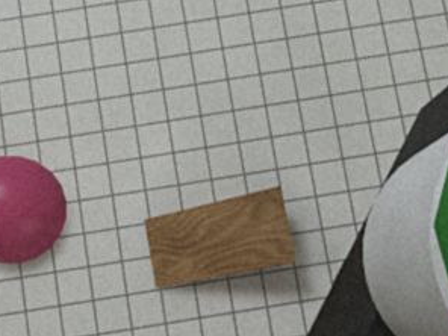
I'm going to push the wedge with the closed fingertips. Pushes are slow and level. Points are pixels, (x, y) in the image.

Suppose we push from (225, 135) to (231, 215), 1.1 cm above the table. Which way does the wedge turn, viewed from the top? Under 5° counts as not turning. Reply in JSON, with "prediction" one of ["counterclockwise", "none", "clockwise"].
{"prediction": "none"}
